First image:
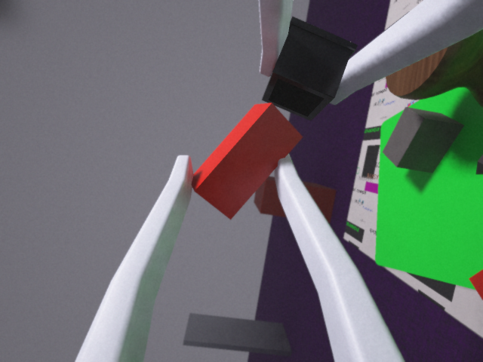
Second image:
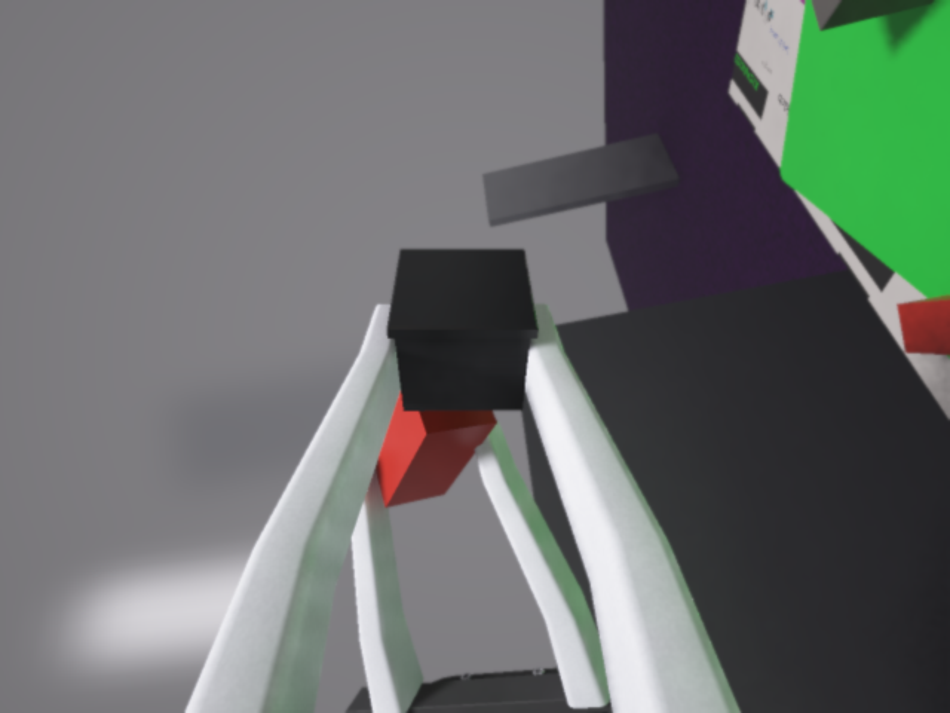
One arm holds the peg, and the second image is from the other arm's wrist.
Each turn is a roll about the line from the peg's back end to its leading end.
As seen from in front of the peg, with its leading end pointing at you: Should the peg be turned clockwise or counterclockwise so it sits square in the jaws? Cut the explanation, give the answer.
Clockwise

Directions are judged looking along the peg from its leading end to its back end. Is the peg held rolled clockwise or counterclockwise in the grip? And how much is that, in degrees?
Counterclockwise, 21°

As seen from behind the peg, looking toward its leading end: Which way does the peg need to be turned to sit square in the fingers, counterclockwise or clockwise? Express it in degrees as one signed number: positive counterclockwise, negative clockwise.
21

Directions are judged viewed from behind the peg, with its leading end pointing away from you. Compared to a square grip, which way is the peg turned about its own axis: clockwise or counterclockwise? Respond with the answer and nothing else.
Clockwise

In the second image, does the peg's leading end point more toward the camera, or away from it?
Toward
